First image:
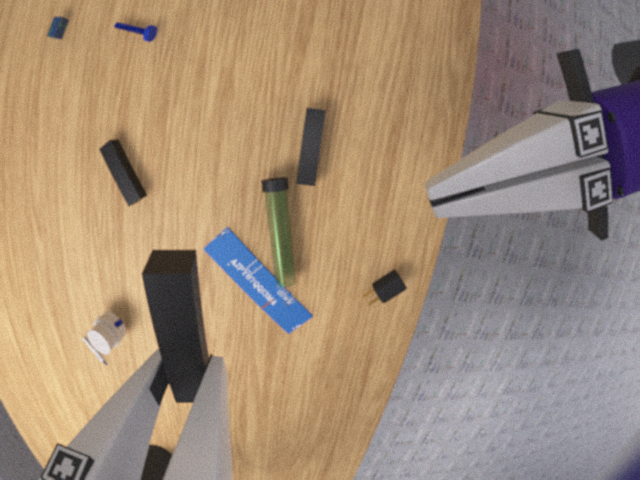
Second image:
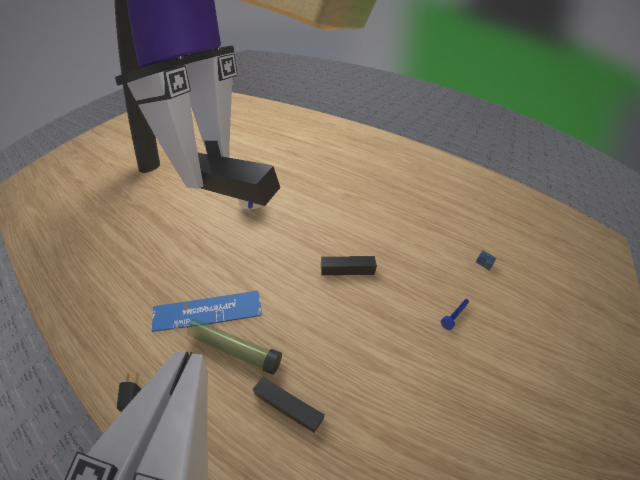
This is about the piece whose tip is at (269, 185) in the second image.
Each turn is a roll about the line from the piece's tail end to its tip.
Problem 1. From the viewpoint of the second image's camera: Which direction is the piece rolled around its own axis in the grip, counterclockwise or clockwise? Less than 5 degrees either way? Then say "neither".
Counterclockwise
